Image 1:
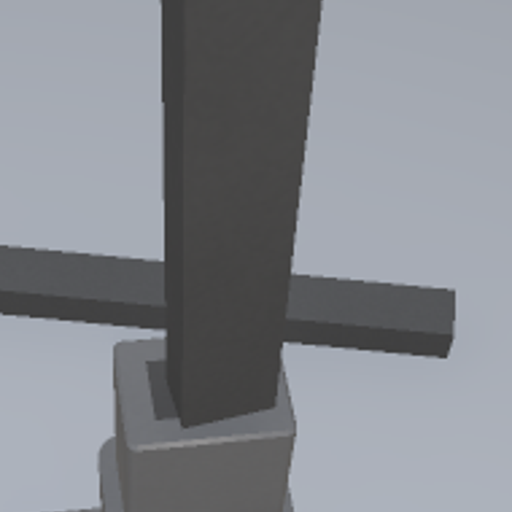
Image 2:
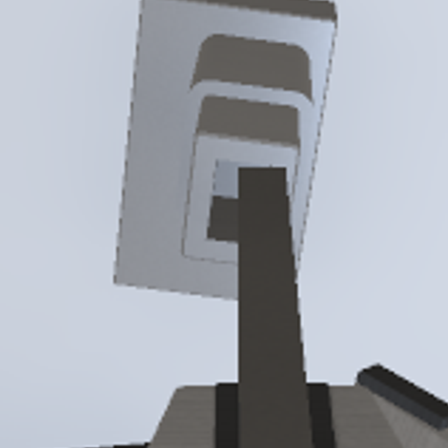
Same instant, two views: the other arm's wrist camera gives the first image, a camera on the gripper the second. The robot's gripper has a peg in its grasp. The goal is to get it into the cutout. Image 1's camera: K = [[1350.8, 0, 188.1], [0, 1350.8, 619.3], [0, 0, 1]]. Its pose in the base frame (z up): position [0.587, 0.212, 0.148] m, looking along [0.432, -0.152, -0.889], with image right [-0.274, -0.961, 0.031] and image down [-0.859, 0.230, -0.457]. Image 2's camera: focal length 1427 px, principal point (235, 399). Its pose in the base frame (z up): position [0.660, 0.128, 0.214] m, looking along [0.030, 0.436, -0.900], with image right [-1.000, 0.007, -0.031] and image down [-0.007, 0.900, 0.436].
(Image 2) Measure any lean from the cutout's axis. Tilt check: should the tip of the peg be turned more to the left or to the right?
right

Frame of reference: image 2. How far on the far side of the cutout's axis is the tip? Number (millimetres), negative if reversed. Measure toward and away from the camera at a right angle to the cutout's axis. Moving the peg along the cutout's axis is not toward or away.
-1.0

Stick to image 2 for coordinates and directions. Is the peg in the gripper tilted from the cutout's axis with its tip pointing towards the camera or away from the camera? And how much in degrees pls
1.8° towards

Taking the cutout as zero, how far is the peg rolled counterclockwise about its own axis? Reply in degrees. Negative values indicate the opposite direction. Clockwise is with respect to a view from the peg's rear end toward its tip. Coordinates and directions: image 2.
7.3

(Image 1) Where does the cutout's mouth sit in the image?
(203, 385)

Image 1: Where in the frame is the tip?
(220, 393)

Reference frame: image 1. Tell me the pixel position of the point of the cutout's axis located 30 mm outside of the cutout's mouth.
(219, 156)

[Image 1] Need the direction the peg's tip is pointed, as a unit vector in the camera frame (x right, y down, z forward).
[-0.01, 0.42, 0.91]

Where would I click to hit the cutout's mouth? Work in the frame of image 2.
(239, 203)

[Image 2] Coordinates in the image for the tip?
(261, 202)

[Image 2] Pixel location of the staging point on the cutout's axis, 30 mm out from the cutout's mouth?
(231, 289)

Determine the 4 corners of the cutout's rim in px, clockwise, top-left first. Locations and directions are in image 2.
(216, 159), (273, 166), (261, 246), (206, 239)

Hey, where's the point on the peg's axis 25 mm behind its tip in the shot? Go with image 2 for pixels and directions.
(265, 279)

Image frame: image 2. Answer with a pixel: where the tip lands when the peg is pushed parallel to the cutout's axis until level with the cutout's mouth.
(261, 197)

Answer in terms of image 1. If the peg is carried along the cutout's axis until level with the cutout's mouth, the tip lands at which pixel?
(219, 406)

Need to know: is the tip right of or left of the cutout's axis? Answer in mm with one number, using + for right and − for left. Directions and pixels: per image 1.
1.7

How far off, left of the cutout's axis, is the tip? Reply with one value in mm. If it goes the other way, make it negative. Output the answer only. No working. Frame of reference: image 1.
-1.7

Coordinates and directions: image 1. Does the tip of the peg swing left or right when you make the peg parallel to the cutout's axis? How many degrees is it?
1.2° left
